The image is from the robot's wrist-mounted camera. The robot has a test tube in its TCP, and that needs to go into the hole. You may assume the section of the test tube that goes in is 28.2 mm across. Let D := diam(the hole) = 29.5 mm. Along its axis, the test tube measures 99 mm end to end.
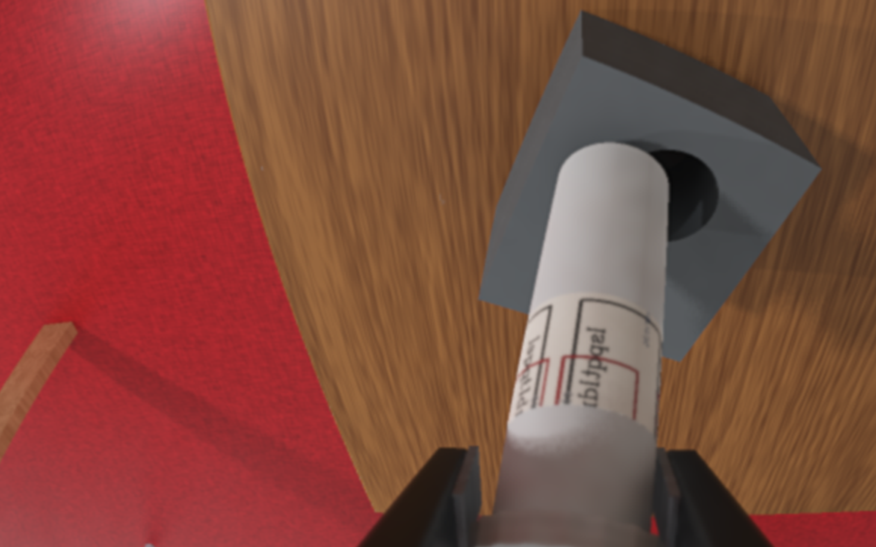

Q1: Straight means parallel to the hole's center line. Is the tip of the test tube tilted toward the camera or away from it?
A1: toward

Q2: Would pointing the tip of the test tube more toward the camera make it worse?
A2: Yes

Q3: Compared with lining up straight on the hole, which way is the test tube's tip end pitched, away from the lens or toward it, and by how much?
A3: Toward the lens, 10.6°

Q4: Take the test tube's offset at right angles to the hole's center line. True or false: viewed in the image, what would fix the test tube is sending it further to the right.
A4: True

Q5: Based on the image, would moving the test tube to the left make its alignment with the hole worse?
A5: Yes

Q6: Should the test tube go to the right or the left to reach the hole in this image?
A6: The right

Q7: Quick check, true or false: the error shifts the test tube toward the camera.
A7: True

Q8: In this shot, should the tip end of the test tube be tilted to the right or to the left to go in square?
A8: It should be tilted to the left.
